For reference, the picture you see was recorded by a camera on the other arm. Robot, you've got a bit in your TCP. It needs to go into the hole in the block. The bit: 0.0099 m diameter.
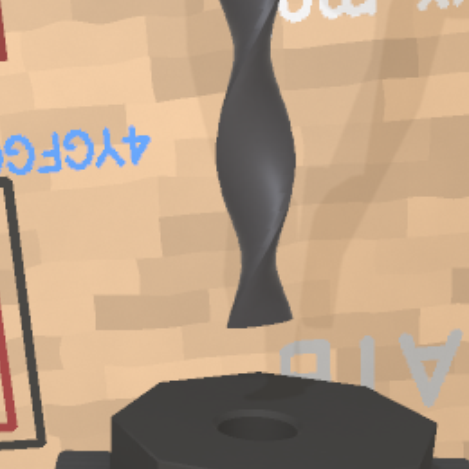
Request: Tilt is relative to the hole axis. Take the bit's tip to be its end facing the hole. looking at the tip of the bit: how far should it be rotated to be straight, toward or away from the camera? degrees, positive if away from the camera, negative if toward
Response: +3.0°

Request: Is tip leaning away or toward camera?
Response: toward

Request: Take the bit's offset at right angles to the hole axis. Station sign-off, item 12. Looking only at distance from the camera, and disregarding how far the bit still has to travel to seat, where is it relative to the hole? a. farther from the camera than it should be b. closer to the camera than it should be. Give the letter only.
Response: a

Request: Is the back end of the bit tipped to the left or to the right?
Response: left
